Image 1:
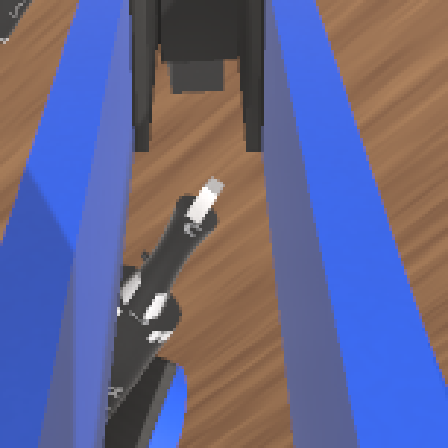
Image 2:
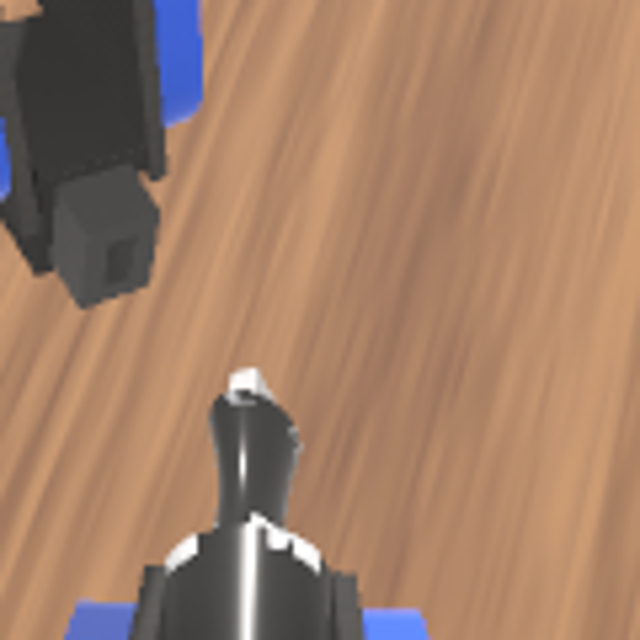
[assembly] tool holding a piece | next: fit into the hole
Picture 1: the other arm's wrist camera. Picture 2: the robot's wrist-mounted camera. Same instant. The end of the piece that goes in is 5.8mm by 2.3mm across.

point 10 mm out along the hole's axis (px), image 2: (172, 345)
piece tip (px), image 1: (214, 185)
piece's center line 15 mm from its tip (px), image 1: (163, 266)
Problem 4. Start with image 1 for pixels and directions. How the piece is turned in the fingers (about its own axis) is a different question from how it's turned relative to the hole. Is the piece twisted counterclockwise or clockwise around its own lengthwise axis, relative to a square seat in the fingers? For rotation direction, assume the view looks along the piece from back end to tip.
counterclockwise
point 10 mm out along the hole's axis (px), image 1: (192, 126)
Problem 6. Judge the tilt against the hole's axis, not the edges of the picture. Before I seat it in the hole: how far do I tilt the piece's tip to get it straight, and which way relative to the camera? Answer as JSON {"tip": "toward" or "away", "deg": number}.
{"tip": "toward", "deg": 16}
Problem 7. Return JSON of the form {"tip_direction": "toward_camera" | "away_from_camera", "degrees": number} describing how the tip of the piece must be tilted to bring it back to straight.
{"tip_direction": "toward_camera", "degrees": 16}
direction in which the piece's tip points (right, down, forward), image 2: [0.02, -0.76, 0.65]
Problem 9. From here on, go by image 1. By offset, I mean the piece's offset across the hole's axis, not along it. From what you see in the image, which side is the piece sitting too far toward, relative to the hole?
The right
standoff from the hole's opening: 0.0189 m
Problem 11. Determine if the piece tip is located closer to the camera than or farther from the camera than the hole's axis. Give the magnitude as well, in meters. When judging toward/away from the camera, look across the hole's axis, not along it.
0.0025 m closer
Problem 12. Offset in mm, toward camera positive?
2.5 mm
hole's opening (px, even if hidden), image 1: (193, 69)
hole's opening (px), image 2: (119, 261)
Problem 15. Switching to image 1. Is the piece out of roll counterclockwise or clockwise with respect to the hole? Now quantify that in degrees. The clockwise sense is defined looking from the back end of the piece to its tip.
Unclear from this view: probably between 15° counterclockwise and 45° counterclockwise. A closer look or another angle would help.
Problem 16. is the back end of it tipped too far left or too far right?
left
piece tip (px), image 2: (256, 392)
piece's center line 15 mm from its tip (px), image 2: (251, 526)
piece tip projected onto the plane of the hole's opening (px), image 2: (152, 230)
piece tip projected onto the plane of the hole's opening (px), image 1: (216, 80)
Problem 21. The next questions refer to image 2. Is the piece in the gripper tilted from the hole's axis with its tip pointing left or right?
right
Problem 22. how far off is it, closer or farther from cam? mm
closer, 1.5 mm
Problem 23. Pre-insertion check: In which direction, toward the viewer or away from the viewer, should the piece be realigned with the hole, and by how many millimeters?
Away from the viewer, 1.5 mm
